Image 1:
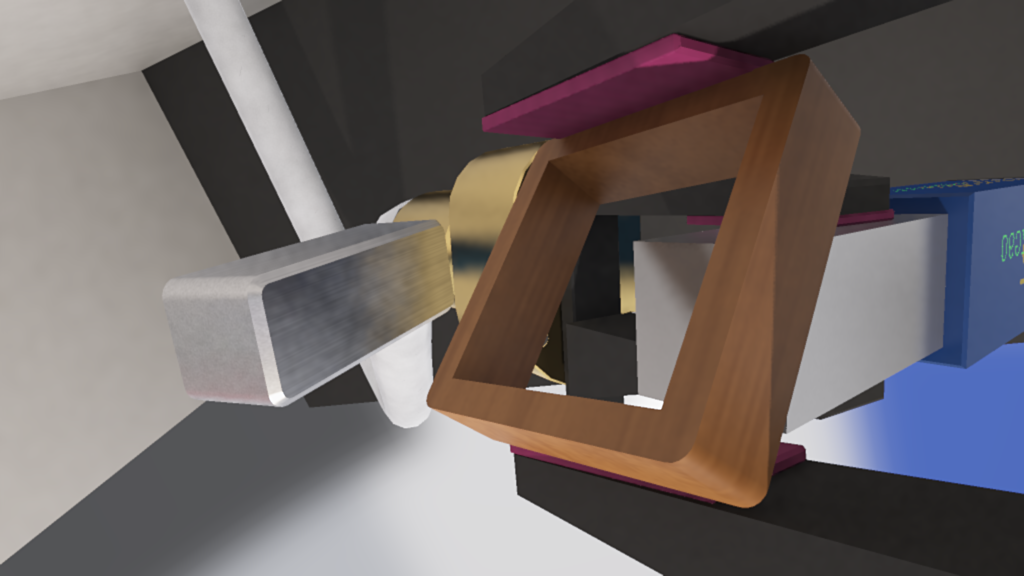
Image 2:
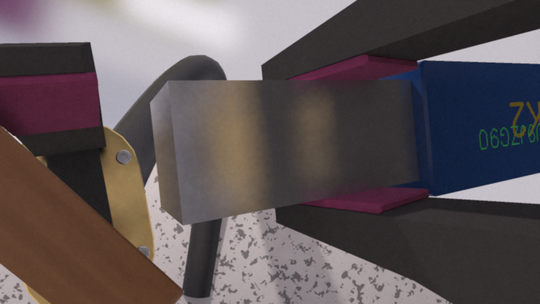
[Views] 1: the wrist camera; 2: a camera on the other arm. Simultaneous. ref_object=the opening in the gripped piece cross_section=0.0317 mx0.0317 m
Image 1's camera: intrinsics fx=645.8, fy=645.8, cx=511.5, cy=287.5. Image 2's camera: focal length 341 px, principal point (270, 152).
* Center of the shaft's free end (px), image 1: (703, 329)
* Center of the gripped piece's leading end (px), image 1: (650, 300)
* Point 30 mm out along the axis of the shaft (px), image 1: (534, 382)
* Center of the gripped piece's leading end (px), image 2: (81, 199)
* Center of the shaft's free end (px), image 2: (163, 154)
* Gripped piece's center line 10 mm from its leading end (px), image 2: (30, 243)
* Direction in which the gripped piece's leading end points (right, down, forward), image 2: [0.60, -0.67, 0.43]
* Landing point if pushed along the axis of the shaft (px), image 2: (164, 187)
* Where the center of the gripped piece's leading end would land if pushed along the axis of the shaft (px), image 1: (722, 283)
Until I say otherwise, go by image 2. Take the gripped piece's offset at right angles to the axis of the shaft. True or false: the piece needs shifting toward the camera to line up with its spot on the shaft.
True
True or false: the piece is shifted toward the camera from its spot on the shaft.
False
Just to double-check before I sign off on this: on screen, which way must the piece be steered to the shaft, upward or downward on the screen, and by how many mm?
Upward, 6 mm
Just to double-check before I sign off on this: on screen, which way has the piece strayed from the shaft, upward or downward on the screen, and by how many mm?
Downward, 6 mm
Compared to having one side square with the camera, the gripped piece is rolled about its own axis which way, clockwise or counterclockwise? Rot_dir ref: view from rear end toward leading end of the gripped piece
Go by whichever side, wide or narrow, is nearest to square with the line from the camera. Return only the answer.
Counterclockwise
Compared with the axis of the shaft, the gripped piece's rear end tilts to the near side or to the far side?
Near side
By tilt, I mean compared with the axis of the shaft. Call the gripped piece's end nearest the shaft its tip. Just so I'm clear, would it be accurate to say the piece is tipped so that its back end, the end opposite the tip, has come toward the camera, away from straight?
Yes
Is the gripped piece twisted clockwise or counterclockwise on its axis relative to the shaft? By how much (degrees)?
Counterclockwise, 6°
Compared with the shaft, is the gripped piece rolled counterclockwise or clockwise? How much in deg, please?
Counterclockwise, 6°
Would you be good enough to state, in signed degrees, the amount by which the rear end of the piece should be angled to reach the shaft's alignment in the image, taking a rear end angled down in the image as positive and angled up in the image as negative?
-37°
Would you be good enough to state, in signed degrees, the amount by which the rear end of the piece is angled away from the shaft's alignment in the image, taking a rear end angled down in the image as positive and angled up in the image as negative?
+37°
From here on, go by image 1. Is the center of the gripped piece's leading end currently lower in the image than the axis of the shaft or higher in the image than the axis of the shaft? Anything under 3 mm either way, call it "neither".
Higher
